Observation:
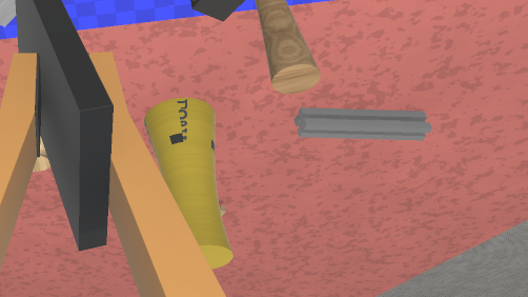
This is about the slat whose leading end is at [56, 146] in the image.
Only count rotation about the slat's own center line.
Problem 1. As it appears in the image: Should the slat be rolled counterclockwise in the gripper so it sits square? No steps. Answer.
no
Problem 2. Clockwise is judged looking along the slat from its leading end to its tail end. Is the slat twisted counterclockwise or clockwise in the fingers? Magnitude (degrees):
14° clockwise
